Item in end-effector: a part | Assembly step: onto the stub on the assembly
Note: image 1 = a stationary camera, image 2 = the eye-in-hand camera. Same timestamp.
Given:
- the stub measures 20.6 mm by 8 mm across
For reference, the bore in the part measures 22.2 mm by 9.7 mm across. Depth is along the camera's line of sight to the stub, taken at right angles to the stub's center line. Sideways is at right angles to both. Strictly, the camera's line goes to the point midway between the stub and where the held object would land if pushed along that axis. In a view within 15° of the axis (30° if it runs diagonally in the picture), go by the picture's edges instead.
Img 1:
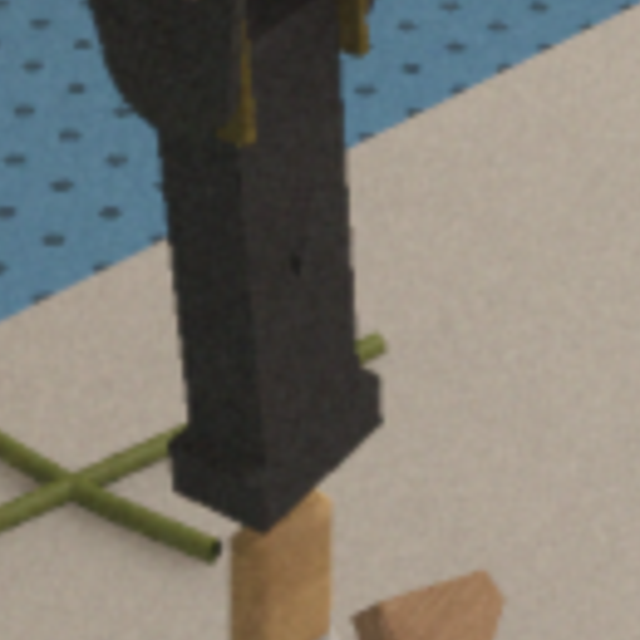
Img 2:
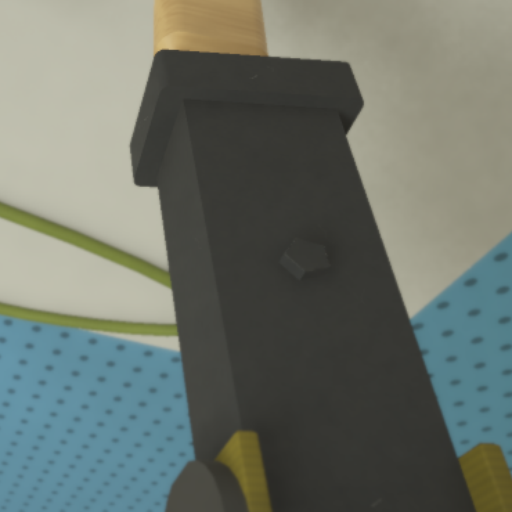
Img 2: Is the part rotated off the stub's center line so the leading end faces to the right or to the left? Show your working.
Leading end at (233, 108)
50 mm back along its center line: (290, 354)
If it were straight, that would be at (253, 348)
The difference has a component of 36.8 px to the right
At about 8.41 px/mm, that's 36.8 / 8.41 = 4.4 mm
Its back end leans asin(4.4 / 50) = 5° that way, so its leading end points to the left
Answer: Left
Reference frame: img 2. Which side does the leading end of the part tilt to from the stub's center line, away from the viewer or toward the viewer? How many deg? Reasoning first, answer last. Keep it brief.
If it were straight, the part would be seen about 35° from end-on
It's seen about 38° from end-on
Its back end leans 38 - 35 = 3° away from the viewer, so its leading end points toward the viewer
Answer: 3 degrees toward
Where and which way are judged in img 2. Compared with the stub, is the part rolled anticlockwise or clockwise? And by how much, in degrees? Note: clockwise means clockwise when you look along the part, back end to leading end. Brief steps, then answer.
Across its leading end, its midline runs from (140, 102) to (324, 114)
Matched to the stub, that would run from (143, 95) to (320, 120)
So it's rolled about 5° anticlockwise
Answer: 5 degrees anticlockwise
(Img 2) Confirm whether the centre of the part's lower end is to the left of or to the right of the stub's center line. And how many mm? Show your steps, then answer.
Leading end at (233, 108), stub at (211, 68)
Gap along the axis ≈ 13.1 mm
Pushed straight on, it lands at (229, 62)
Its miss has a component of 18.4 px to the right
Scale that way ≈ 6.19 px/mm
Offset = 18.4 / 6.19 = 3.0 mm
Answer: 3.0 mm right
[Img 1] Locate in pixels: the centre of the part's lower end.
(279, 456)
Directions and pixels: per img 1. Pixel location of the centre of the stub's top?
(281, 513)
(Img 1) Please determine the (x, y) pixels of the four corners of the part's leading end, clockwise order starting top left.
(169, 492), (292, 382), (386, 422), (265, 537)
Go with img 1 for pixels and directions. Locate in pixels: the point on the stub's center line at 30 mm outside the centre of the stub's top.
(283, 353)
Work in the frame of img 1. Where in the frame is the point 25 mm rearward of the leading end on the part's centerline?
(268, 326)
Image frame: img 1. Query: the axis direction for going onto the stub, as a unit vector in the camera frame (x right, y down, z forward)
[-0.02, 0.87, 0.49]
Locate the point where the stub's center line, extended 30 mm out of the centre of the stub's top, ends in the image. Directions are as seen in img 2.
(218, 182)
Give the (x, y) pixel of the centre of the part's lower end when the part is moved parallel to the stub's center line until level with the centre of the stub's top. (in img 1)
(278, 525)
